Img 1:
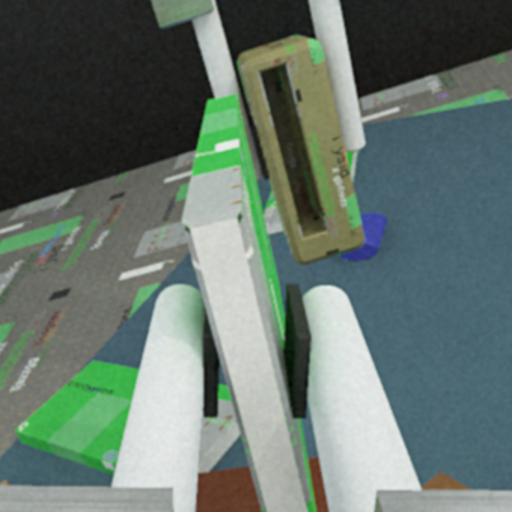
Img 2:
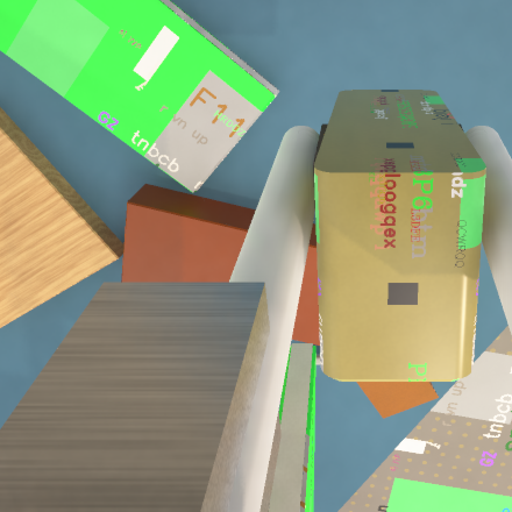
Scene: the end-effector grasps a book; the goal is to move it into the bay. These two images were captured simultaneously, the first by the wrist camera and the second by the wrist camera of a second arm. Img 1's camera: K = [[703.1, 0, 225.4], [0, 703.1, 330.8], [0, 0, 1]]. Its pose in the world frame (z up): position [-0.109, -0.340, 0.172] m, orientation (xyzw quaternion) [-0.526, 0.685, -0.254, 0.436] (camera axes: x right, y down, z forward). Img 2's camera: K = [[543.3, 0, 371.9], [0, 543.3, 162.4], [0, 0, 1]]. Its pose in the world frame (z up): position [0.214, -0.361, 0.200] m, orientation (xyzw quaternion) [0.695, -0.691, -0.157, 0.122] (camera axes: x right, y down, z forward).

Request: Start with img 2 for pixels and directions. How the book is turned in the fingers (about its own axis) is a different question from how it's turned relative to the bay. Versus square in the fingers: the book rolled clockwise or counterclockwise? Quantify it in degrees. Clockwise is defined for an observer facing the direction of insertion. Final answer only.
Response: 14° counterclockwise
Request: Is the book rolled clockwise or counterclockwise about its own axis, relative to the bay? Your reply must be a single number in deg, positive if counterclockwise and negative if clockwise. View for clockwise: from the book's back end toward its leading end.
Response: -3
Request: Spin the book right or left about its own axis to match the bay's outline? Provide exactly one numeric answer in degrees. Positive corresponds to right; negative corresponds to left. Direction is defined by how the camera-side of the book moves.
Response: -3
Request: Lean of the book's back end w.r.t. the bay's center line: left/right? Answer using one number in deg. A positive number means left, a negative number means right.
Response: +2
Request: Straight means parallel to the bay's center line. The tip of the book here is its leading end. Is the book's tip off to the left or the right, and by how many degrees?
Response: The right, 2°
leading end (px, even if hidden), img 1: (245, 195)
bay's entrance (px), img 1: (295, 155)
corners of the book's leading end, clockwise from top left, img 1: (211, 100), (233, 95), (275, 279), (255, 284)
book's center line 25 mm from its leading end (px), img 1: (246, 218)
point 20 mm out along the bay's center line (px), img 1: (302, 167)
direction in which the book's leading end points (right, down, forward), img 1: [0.01, -0.43, 0.90]
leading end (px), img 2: (294, 415)
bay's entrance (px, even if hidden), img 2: (374, 287)
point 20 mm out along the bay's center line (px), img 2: (374, 358)
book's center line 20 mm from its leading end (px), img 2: (294, 476)
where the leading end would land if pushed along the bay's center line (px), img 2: (288, 289)
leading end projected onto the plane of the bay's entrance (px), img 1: (239, 170)
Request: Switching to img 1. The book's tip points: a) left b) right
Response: b
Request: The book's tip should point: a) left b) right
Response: a
